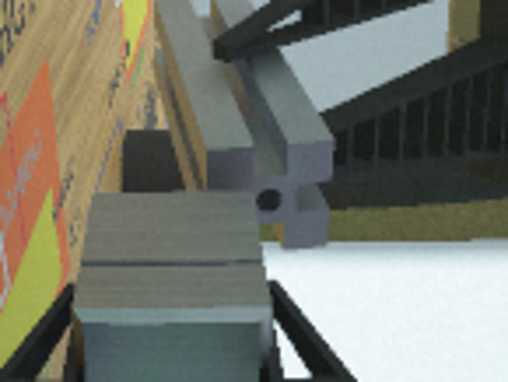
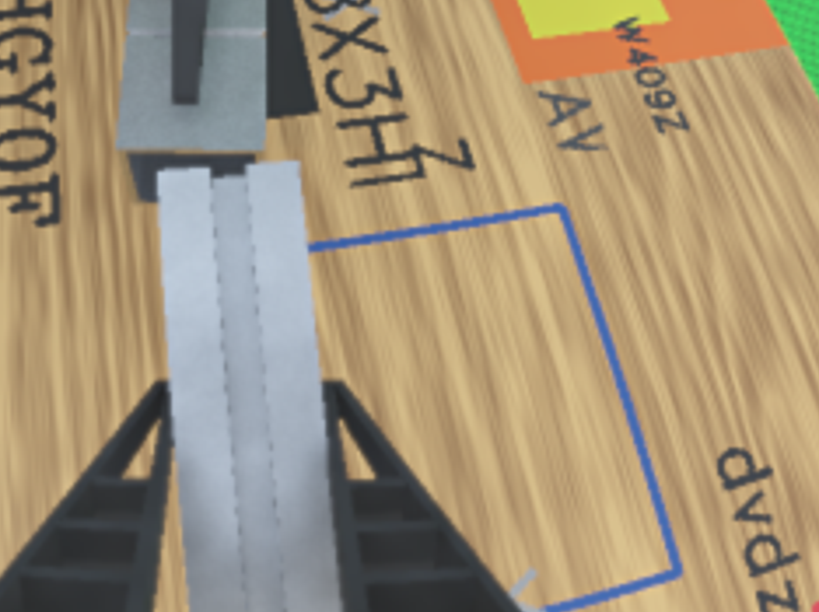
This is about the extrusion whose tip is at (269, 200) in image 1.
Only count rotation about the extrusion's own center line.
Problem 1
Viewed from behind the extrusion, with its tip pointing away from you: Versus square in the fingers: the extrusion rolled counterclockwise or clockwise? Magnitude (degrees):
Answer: 0°
